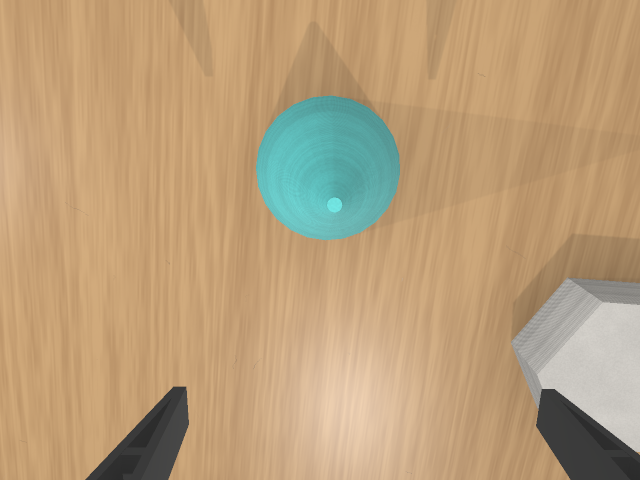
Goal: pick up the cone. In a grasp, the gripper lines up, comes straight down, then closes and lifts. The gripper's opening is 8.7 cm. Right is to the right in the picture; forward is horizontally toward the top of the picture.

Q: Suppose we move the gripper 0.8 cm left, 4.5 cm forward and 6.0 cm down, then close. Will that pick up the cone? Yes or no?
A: Yes

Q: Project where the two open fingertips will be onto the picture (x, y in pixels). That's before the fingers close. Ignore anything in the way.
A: [197, 185] and [453, 188]
